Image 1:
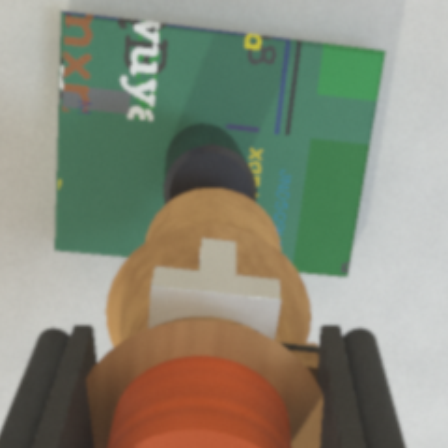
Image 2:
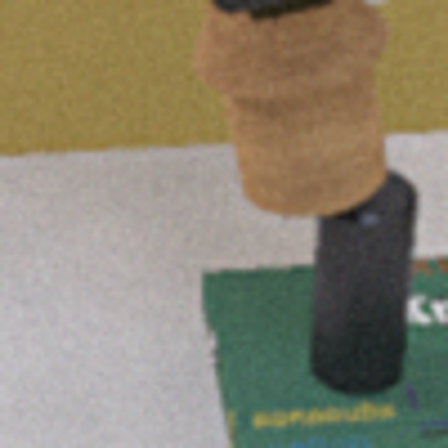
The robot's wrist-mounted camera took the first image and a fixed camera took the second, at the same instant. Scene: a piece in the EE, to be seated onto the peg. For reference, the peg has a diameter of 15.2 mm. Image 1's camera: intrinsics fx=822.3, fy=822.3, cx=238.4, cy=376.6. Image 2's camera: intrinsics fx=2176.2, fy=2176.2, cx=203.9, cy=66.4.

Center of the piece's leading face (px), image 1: [213, 252]
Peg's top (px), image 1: [210, 194]
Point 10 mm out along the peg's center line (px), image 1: [213, 206]
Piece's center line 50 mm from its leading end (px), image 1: [201, 444]
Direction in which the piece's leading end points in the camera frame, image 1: [0.00, -0.55, 0.84]
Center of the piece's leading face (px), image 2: [315, 176]
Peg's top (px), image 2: [369, 189]
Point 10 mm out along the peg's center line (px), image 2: [373, 133]
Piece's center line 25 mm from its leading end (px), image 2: [288, 29]
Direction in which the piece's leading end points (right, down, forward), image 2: [0.17, 0.85, 0.49]
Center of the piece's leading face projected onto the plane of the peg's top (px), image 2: [313, 196]
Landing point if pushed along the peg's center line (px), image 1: [212, 246]

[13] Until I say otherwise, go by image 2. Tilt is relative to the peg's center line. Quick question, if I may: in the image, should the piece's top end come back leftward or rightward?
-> It should come back 11.2° rightward.

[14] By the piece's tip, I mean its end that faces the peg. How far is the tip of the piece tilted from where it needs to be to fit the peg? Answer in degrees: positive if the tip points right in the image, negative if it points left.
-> +11.2°

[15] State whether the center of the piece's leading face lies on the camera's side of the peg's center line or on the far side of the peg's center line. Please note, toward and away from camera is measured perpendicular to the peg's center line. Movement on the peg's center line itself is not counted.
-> Camera's side

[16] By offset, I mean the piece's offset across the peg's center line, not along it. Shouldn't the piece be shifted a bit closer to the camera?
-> No

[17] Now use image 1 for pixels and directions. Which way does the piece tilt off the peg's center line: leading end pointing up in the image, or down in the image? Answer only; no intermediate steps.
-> Up
